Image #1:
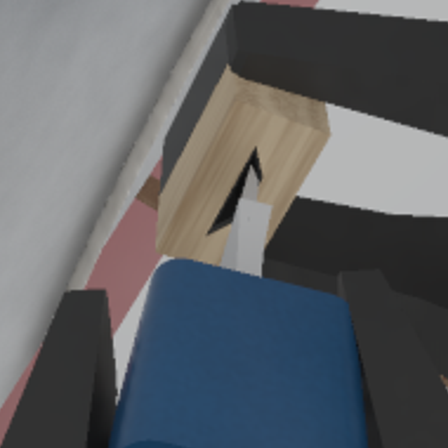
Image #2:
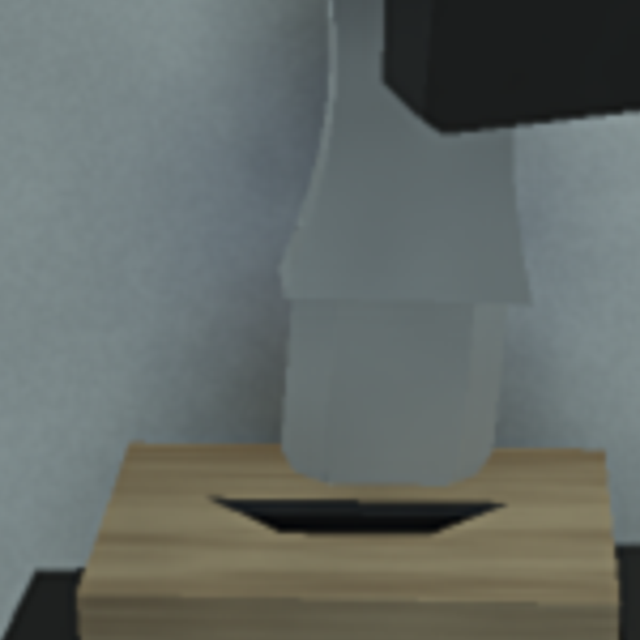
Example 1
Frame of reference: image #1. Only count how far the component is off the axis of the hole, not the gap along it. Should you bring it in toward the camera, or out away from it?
Out away from it
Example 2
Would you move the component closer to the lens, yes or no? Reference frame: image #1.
No
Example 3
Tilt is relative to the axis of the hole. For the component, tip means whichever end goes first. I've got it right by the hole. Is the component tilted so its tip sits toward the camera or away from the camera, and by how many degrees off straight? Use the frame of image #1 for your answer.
Tip away from the camera, 8°
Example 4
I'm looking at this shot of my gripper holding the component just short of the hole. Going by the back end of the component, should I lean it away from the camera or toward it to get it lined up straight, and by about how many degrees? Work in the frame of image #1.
Away from the camera, 8°
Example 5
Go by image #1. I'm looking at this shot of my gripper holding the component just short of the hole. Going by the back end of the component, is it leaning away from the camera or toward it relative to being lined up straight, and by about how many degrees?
Toward the camera, 8°
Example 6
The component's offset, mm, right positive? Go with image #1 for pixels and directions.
0.7 mm
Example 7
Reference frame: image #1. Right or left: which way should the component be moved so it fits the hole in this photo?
left
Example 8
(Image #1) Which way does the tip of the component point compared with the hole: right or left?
Right
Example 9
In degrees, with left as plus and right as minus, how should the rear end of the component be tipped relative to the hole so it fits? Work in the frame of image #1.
-4°
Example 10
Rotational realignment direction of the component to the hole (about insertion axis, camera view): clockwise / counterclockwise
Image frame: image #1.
clockwise
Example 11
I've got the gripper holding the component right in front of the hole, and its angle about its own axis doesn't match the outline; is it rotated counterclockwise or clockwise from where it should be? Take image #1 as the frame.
It's rotated 10° counterclockwise from where it should be.
